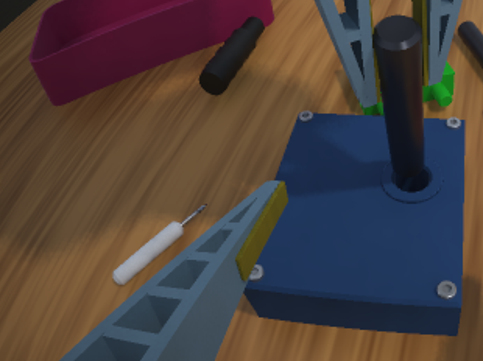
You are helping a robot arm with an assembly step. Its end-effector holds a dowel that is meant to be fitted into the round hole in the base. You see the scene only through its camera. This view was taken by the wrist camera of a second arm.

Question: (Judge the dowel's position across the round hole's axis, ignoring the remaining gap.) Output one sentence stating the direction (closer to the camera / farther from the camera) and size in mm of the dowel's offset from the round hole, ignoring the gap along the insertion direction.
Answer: The dowel is 3.6 mm farther from the camera.
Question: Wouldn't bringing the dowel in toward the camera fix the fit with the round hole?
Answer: Yes
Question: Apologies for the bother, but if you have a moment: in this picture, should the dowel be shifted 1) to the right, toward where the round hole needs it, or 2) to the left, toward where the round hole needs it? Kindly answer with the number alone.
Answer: 1
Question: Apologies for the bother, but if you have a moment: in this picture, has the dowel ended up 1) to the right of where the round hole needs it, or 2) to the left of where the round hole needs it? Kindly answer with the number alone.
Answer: 2
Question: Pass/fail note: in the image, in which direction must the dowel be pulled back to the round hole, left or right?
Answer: Right
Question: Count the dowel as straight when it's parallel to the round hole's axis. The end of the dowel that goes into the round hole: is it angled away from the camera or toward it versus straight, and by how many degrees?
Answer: Away from the camera, 15°
